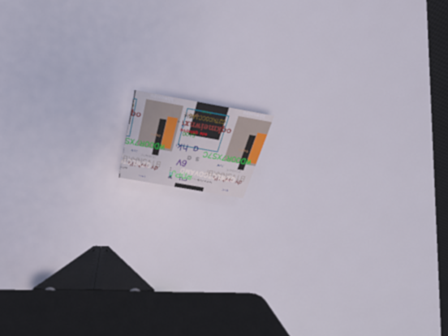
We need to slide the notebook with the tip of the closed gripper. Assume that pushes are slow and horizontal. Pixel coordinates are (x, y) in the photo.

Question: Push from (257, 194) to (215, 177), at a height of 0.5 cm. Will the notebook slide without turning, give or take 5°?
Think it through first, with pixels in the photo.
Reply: In the photo, it goes mostly left.
The center of mass is at (191, 146).
The push's line passes below the center of mass.
Pushing left, below the center of mass, turns it clockwise.
Answer: No.
